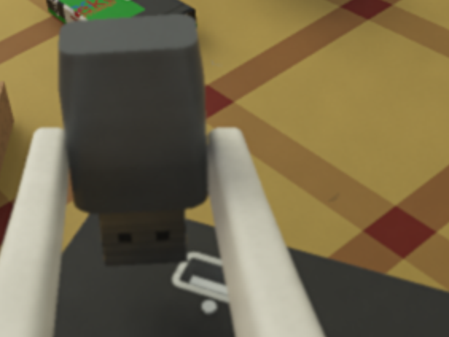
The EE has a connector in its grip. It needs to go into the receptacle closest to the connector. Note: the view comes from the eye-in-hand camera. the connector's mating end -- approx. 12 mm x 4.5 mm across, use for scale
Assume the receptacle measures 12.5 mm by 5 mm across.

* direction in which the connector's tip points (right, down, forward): [0.08, 0.86, 0.51]
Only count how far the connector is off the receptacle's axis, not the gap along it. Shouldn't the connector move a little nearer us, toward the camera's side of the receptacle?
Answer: Yes
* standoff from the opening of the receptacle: 6.1 mm
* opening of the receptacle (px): (223, 280)
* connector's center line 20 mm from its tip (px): (136, 146)
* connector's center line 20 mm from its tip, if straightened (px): (127, 150)
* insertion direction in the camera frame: [0.14, 0.83, 0.53]
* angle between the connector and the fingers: 78°
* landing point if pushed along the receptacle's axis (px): (150, 282)
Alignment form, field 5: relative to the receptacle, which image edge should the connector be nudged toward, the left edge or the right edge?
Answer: Right edge
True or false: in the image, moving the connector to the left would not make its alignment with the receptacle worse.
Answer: False
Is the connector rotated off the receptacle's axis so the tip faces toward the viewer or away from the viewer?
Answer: toward
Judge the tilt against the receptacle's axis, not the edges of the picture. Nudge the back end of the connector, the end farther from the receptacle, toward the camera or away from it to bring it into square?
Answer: Toward the camera
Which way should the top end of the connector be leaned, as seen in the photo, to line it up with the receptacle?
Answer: Left
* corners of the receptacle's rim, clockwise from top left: (191, 256), (269, 280), (257, 305), (177, 280)
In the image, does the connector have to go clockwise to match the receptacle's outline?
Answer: Yes.
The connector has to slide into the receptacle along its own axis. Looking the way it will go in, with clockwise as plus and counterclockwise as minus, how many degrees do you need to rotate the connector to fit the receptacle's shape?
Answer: +28°
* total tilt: 4°
